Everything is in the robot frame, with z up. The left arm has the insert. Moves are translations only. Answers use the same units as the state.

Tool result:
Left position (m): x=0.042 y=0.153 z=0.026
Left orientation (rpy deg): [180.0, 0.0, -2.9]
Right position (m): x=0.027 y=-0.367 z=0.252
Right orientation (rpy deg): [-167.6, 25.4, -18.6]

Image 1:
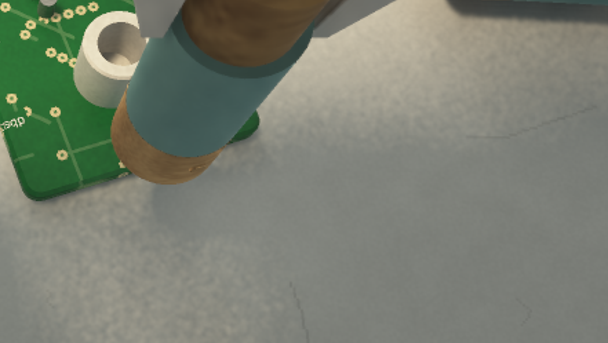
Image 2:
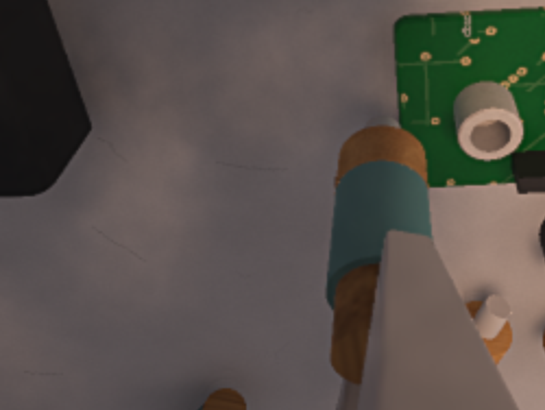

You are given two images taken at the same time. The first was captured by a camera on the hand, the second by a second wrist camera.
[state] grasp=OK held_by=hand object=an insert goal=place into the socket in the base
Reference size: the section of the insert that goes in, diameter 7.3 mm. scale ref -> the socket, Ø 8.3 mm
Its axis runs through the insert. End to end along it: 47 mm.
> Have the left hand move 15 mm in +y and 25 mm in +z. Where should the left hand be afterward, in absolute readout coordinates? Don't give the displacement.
x=0.042 y=0.168 z=0.051

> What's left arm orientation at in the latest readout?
[180.0, 0.0, -2.9]

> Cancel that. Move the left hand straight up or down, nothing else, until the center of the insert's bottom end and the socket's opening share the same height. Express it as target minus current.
x=0.000 y=0.000 z=-0.001
